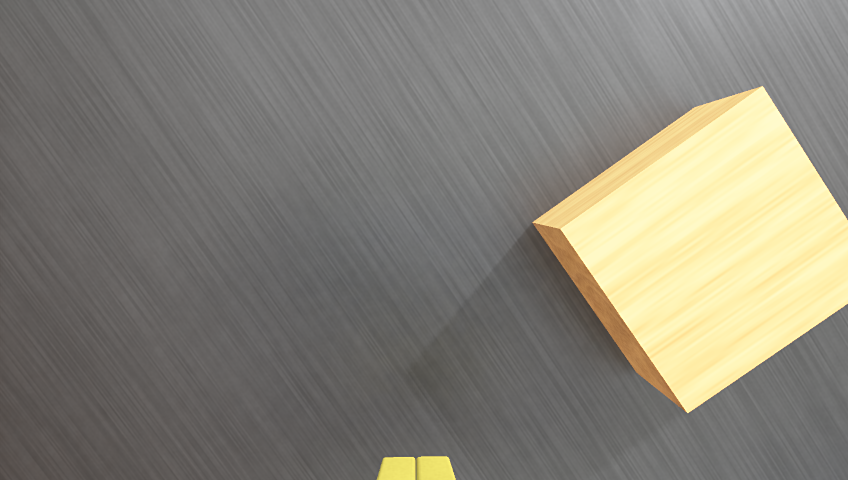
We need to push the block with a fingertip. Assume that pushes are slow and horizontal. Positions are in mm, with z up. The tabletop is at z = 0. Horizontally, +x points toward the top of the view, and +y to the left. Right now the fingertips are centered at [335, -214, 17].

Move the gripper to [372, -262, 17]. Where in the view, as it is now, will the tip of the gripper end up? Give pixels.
[645, 292]

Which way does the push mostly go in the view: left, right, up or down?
right

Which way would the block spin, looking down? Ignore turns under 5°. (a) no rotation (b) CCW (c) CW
a
